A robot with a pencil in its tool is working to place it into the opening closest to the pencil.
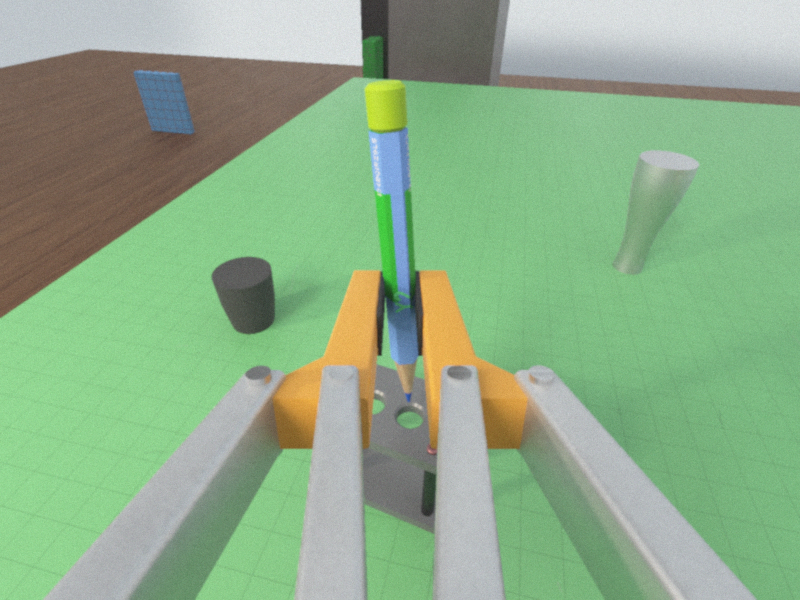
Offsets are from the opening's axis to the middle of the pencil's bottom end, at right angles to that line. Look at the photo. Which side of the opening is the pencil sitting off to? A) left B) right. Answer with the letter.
A

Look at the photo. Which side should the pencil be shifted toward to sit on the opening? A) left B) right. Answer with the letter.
B

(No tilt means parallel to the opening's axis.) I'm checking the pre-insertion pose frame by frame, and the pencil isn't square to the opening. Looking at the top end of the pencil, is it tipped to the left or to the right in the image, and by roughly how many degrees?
To the left, about 5°

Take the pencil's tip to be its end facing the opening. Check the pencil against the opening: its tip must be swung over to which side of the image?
Left

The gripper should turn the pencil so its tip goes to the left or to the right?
So the tip goes to the left.

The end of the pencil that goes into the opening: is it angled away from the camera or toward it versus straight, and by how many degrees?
Toward the camera, 4°

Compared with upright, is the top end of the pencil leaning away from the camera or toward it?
away

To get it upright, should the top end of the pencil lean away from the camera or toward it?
toward
